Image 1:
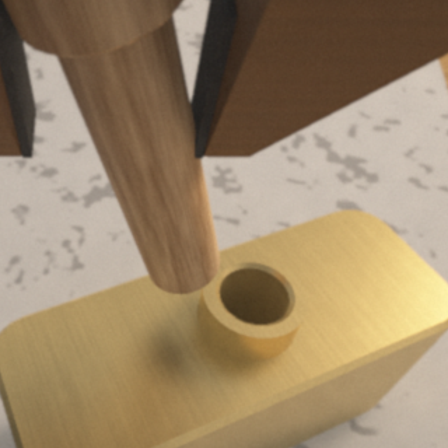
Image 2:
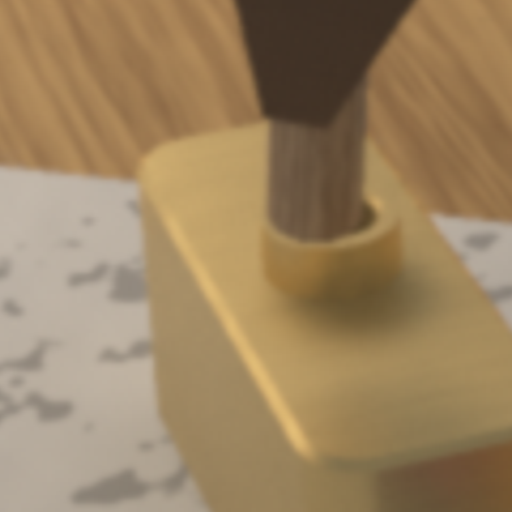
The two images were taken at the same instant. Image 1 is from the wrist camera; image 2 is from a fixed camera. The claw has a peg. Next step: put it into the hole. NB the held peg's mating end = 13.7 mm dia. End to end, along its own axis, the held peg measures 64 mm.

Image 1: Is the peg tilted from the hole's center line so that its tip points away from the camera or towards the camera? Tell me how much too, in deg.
away, 10.6°

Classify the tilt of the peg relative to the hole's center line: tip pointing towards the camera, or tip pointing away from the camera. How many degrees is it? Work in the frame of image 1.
away, 10.6°

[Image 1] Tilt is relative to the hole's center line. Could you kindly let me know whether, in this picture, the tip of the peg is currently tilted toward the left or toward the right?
The tip is tilted toward the right.

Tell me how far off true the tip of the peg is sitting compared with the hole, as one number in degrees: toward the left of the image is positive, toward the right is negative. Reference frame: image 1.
-13.1°

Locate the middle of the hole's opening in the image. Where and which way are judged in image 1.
[255, 292]

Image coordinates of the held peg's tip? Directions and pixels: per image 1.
[184, 265]

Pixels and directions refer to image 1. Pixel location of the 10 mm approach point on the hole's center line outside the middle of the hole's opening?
[266, 261]

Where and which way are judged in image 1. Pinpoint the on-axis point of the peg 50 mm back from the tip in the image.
[110, 23]

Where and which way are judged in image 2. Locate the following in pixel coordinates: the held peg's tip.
[314, 214]

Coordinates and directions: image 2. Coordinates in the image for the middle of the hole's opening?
[329, 212]

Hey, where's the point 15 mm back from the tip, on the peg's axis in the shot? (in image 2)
[316, 139]

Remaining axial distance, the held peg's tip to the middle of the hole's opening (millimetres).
8.1 mm

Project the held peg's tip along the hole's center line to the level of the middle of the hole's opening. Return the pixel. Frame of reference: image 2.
[317, 264]

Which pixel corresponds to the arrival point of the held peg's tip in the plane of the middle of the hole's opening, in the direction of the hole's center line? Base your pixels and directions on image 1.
[179, 290]
